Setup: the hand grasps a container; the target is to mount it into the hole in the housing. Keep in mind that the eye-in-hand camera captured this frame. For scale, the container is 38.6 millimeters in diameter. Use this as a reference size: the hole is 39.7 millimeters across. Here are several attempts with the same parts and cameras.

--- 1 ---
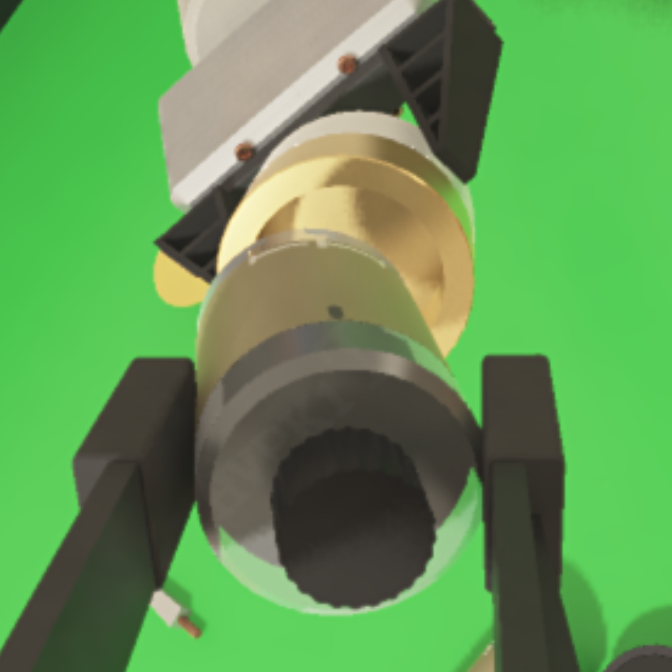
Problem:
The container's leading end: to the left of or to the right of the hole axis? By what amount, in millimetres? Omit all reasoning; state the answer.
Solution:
left, 4.2 mm

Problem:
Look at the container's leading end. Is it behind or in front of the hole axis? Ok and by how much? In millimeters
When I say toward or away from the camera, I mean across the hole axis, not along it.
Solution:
in front, 0.9 mm
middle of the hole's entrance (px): [344, 282]
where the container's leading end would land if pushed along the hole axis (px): [325, 272]

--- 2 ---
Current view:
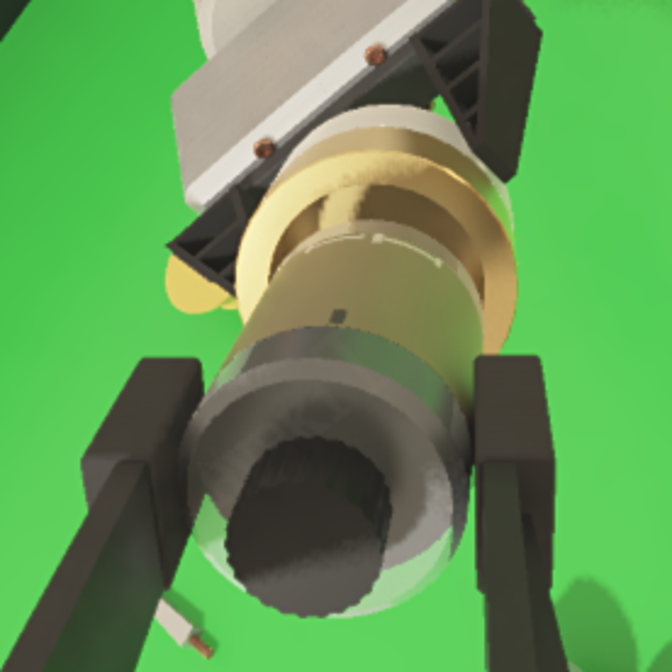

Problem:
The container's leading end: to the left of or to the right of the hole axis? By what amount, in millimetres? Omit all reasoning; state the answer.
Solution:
right, 1.1 mm

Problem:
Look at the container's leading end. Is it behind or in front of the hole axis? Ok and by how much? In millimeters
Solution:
behind, 2.1 mm
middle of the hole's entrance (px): [375, 289]
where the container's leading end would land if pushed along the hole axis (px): [379, 301]
